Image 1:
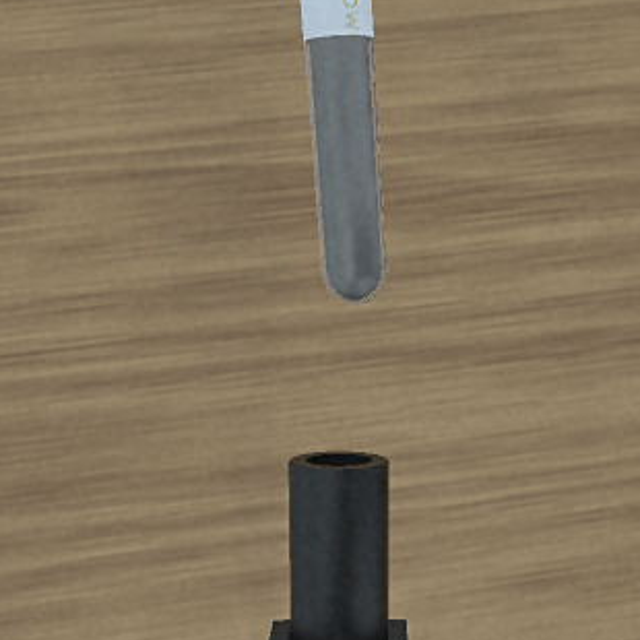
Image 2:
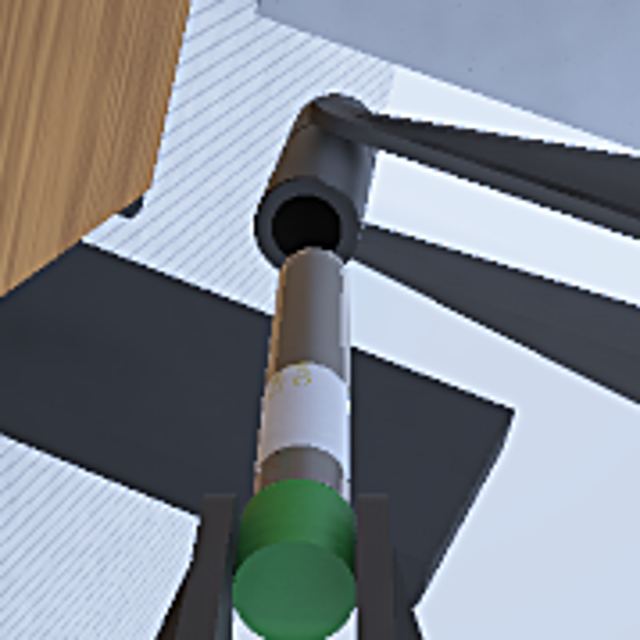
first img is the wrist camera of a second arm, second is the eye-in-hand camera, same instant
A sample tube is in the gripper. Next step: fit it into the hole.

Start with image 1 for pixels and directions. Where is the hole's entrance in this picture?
(339, 459)
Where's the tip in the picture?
(356, 304)
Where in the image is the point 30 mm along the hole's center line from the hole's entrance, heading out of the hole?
(338, 296)
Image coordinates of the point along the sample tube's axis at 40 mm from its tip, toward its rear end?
(340, 62)
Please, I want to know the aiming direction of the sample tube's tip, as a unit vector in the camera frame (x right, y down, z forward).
[0.06, 0.96, 0.28]
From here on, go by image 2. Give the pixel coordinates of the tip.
(314, 270)
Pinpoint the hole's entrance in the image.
(306, 228)
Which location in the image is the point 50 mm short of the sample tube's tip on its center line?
(305, 425)
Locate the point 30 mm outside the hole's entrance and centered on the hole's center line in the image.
(288, 284)
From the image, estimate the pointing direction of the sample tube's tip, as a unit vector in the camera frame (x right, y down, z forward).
[-0.01, -0.39, 0.92]
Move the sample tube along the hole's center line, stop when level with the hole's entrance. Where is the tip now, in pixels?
(329, 218)
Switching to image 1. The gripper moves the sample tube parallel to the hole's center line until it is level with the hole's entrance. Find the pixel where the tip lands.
(356, 462)
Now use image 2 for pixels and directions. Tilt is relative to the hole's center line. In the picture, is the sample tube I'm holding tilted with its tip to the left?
Yes
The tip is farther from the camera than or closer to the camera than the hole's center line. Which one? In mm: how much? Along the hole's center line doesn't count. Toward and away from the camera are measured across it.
Closer, 3.1 mm
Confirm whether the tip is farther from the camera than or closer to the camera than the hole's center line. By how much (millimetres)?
Closer, 3.1 mm
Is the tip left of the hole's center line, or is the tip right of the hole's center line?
Right
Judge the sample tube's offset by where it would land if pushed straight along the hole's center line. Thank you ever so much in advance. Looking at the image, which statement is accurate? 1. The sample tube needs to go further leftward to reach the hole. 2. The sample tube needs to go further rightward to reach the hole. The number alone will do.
1
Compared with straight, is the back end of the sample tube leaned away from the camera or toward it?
Away from the camera
